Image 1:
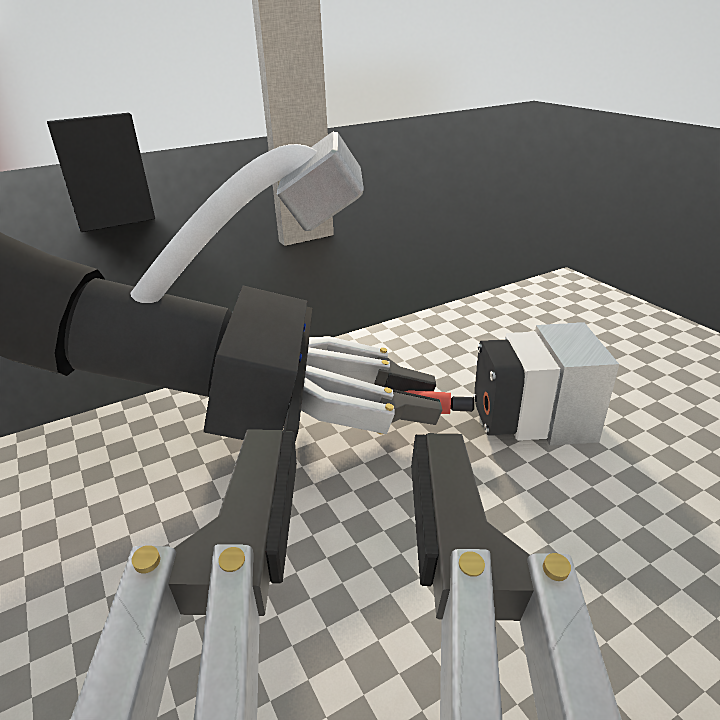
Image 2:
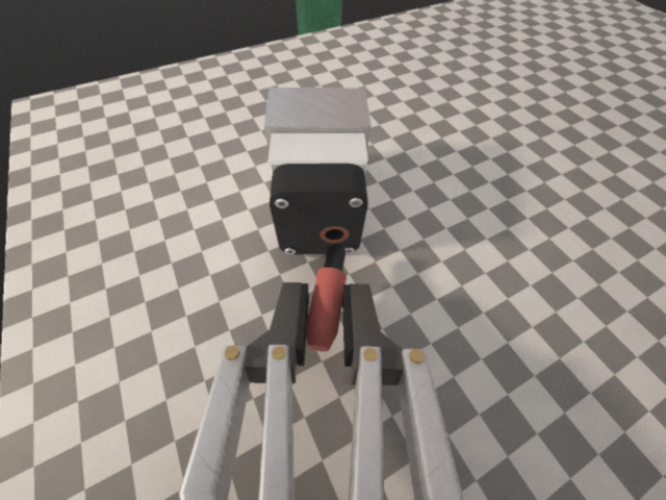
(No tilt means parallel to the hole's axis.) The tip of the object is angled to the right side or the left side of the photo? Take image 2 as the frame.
It is angled to the right side.
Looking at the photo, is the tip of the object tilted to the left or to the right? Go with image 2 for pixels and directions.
To the right.
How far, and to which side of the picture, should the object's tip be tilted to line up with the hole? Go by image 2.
12° to the left
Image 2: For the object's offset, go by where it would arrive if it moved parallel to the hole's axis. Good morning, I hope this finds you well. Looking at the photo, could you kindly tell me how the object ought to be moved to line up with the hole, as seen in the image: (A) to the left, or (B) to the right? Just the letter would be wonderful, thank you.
A
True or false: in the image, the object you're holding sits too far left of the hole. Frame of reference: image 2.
False
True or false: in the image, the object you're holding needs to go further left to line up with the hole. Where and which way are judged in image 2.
True
